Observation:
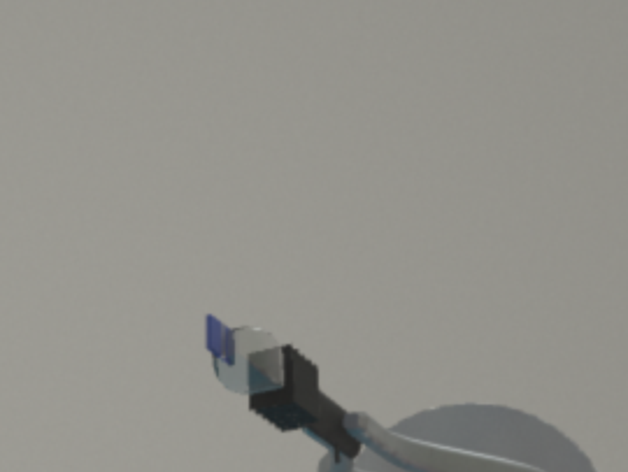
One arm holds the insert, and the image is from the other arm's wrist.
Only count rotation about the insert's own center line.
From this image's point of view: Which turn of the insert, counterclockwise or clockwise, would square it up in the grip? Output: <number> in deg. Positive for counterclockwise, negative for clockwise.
-10
